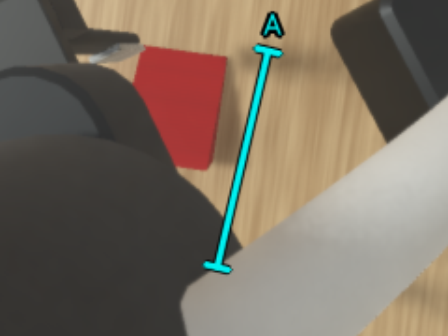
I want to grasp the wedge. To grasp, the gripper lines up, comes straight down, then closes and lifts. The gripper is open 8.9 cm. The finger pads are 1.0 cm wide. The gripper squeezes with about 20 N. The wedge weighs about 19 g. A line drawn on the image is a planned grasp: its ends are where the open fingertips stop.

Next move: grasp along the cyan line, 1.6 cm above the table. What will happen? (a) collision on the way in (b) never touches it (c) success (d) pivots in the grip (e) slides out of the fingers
b
